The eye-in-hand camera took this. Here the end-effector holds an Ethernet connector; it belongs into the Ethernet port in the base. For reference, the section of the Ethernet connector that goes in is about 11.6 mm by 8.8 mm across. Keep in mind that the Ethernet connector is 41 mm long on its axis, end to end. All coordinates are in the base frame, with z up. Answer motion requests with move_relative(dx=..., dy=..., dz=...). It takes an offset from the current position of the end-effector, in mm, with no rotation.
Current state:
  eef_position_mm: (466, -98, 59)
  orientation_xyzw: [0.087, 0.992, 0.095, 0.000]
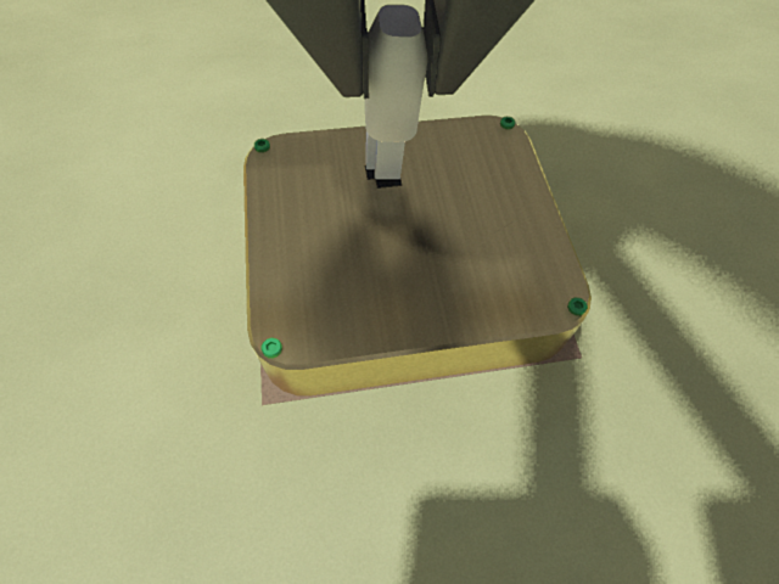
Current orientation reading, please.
[0.087, 0.992, 0.095, 0.000]
